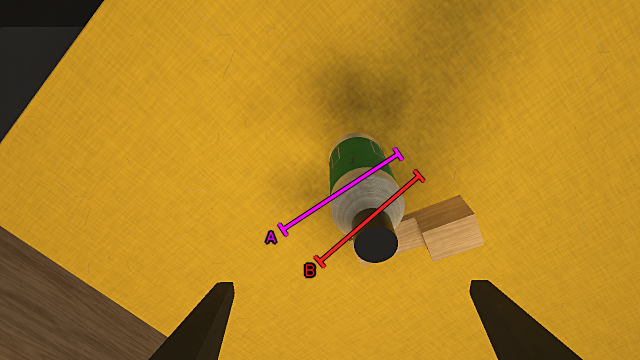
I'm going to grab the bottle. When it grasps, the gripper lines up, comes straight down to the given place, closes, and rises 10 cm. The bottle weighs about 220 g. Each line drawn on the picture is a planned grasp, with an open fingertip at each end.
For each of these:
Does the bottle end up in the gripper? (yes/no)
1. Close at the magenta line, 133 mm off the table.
no
